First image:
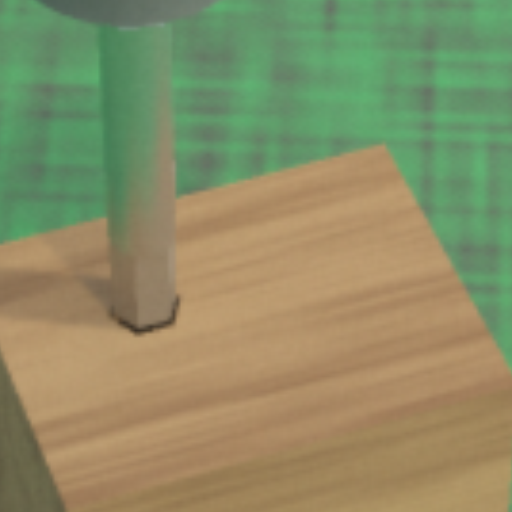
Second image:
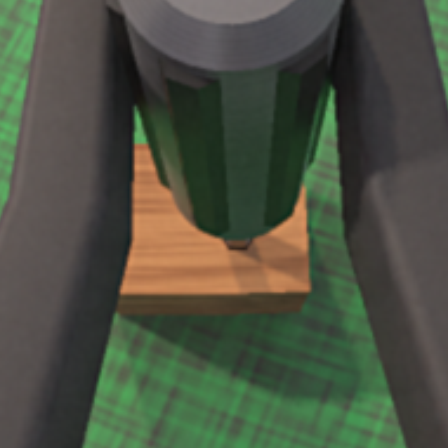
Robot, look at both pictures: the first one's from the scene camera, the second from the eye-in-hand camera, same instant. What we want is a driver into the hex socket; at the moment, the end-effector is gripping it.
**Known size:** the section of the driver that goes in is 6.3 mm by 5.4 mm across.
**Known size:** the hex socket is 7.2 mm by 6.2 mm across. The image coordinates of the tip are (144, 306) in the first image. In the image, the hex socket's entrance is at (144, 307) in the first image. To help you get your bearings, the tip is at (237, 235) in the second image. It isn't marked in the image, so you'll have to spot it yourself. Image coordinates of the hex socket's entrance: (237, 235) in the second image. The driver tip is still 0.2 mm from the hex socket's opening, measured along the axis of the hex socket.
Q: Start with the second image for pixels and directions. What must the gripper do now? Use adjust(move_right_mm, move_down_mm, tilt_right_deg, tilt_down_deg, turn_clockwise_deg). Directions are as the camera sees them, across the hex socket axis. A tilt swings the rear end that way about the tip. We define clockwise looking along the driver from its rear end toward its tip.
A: adjust(0.0, 0.0, 0, 0, 0)

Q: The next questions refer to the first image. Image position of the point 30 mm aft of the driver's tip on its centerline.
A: (135, 71)

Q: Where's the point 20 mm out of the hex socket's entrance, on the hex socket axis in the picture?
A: (138, 154)

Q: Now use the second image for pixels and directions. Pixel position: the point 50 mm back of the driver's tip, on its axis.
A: (235, 167)

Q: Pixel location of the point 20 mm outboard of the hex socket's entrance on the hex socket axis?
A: (237, 213)

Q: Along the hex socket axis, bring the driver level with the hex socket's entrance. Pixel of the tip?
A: (237, 235)

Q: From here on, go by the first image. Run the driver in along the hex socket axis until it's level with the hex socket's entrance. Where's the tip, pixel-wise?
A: (144, 307)
